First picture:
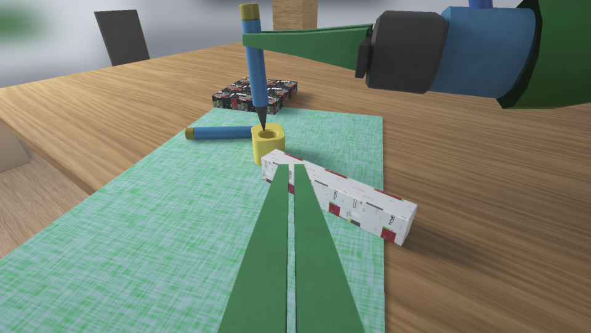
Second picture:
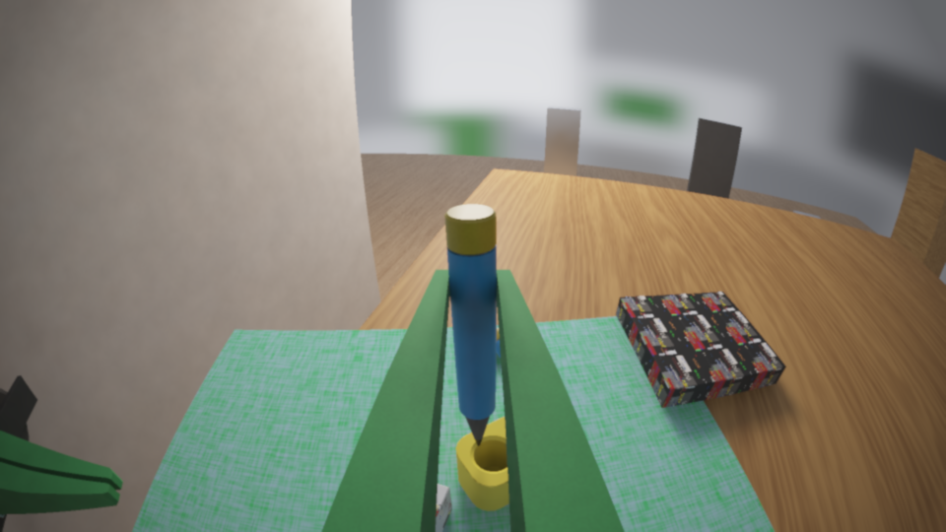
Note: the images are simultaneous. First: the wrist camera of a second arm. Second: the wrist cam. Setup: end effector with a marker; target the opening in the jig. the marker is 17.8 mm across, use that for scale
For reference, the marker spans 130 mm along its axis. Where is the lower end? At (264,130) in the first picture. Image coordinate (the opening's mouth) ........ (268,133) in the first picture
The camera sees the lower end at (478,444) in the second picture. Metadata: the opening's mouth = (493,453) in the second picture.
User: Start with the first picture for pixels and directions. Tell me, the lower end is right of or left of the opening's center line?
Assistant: Left
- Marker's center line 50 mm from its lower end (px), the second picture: (476,381)
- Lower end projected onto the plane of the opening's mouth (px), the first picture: (264,136)
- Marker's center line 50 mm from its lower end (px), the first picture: (259,89)
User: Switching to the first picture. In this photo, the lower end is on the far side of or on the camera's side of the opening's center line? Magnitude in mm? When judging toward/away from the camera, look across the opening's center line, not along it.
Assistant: Camera's side, 6.7 mm
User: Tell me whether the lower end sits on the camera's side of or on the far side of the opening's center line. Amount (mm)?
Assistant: Camera's side, 6.7 mm
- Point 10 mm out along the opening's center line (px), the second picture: (493,444)
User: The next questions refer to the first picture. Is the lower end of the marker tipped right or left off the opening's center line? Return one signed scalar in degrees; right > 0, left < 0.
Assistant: 3
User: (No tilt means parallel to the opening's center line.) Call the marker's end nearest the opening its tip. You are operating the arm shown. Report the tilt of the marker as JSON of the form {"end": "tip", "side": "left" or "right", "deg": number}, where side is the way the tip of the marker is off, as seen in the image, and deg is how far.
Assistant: {"end": "tip", "side": "right", "deg": 3}
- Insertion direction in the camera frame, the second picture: [0.01, 0.87, 0.50]
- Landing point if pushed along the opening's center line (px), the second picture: (478,451)
